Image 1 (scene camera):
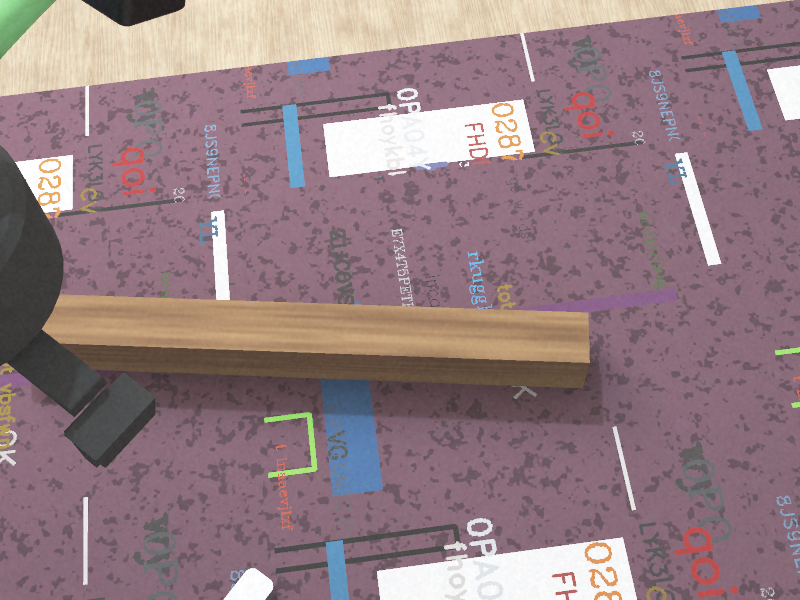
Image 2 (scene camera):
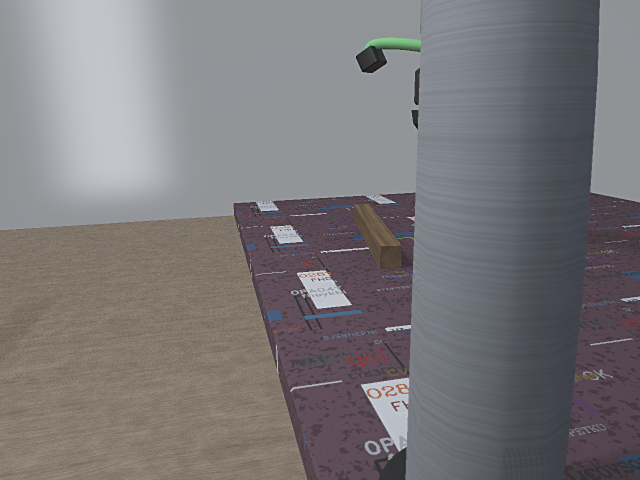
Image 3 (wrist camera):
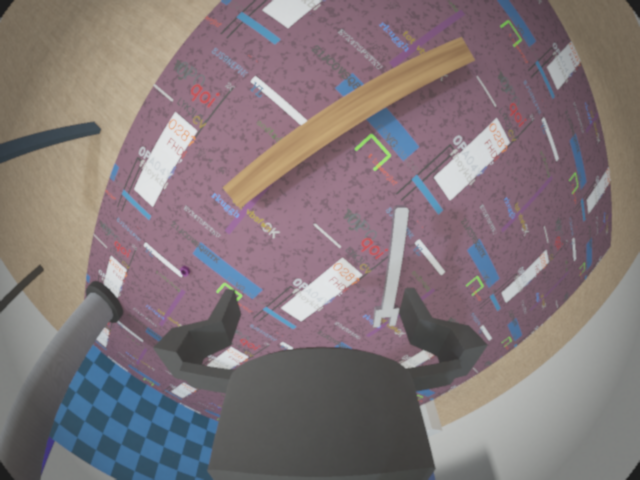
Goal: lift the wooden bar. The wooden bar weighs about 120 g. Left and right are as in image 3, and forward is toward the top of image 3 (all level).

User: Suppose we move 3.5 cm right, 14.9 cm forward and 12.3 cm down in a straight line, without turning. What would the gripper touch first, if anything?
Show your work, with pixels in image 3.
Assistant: Path of the gripper's tip: (320, 304) to (358, 66)
Height above the table: 13.8 cm to 1.5 cm
After 17.4 cm, a finger hits the wooden bar at (410, 76).
Answer: The wooden bar
